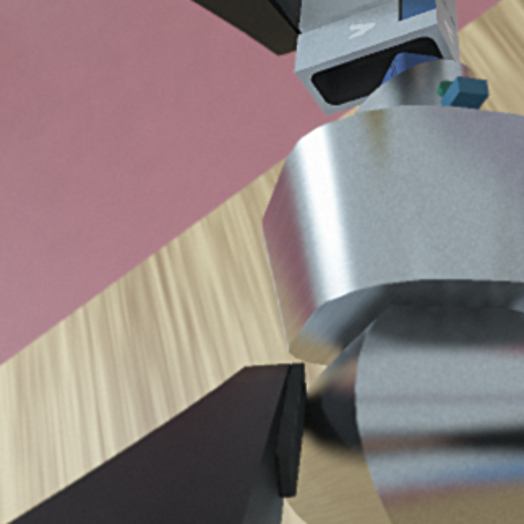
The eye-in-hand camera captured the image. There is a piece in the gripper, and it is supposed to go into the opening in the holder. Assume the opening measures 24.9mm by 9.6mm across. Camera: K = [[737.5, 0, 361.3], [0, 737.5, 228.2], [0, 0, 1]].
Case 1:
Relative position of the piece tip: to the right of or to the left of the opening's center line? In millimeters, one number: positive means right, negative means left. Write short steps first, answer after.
Tip at (398, 91), opening at (377, 72)
Gap along the axis ≈ 5.8 mm
Pushed straight in, it lands at (398, 69)
Its miss has a component of 20.8 px right
Scale that way ≈ 5.4 px/mm
Offset = 20.8 / 5.4 = 3.9 mm
Answer: 3.9
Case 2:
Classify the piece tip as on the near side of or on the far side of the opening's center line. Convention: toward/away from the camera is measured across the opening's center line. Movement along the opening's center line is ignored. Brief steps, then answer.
Tip at (398, 91), opening at (377, 72)
Gap along the axis ≈ 5.8 mm
Pushed straight in, it lands at (398, 69)
Its miss has a component of 3.6 px to the near side
Scale that way ≈ 3.99 px/mm
Offset = 3.6 / 3.99 = 0.9 mm
Answer: Near side
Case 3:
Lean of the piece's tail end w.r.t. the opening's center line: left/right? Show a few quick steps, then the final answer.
Tip at (398, 91)
50 mm back along its center line: (424, 366)
If it were straight, that would be at (400, 346)
The difference has a component of 26.7 px right
At about 6.78 px/mm, that's 26.7 / 6.78 = 3.9 mm
Its tail end leans asin(3.9 / 50) = 4° that way, so its tip points left
Answer: Right
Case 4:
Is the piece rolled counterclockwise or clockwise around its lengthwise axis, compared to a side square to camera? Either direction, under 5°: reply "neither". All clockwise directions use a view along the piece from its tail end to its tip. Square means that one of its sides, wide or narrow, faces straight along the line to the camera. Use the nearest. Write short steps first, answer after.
Across its tip, its midline runs from (378, 89) to (418, 94)
Square to the camera, that would run from (377, 94) to (419, 89)
So it's rolled about 22° clockwise
Answer: Clockwise
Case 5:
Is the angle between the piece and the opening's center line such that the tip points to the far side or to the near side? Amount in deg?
Near side, 11°
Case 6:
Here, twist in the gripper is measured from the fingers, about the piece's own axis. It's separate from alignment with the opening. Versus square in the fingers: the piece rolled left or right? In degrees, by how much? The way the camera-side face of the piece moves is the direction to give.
Right, 17°
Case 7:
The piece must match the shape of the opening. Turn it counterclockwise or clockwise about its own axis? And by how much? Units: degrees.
Clockwise, 49°
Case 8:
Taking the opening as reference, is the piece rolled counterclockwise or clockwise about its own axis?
Counterclockwise
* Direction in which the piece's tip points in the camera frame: [-0.06, -0.92, 0.40]
